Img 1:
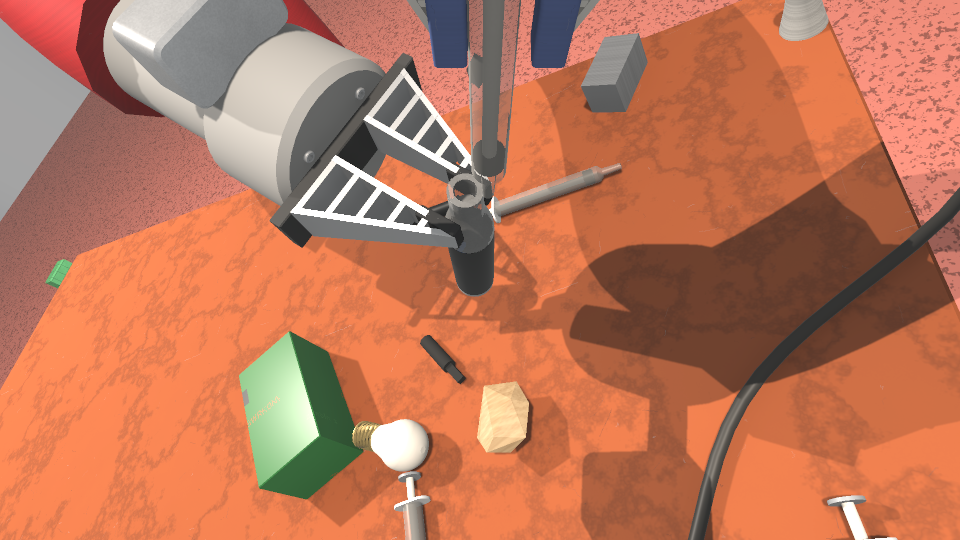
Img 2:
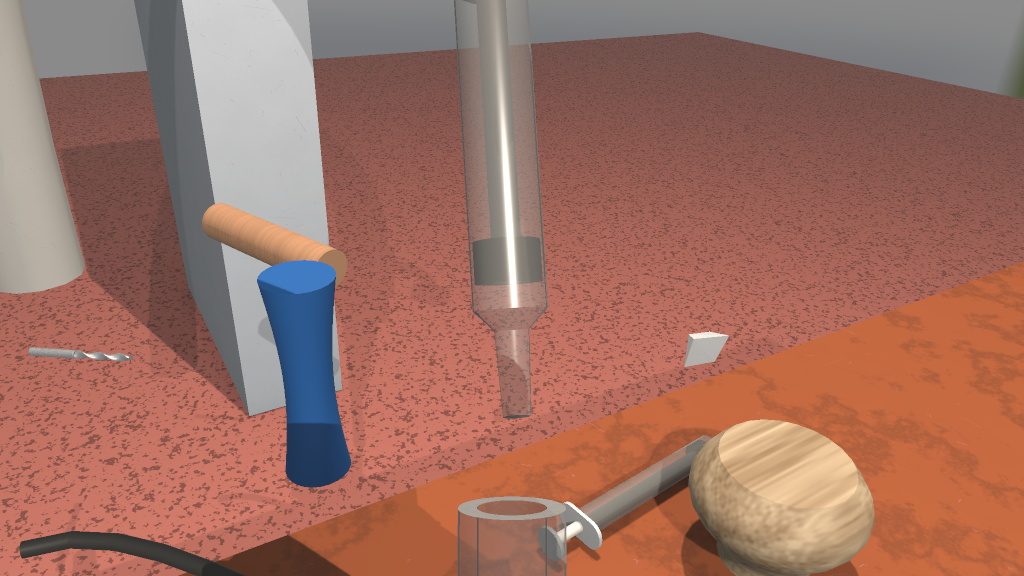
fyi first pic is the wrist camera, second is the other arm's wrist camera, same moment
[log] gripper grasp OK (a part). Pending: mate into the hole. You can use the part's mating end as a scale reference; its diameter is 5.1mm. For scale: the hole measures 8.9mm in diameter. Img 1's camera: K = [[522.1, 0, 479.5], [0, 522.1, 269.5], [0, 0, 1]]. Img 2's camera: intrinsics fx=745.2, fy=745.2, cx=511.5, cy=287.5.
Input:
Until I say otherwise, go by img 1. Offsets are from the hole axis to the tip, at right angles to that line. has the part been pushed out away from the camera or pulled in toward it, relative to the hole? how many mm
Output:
pulled in toward the camera, 6.7 mm

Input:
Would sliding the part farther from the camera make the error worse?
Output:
No

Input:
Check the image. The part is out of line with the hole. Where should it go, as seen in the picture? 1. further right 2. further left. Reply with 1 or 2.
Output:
2

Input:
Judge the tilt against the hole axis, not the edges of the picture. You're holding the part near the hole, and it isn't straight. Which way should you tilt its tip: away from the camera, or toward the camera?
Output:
away

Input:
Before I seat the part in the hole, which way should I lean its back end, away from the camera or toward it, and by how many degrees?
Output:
Toward the camera, by 3 degrees.

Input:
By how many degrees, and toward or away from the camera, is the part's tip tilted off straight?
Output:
3 degrees, toward the camera.
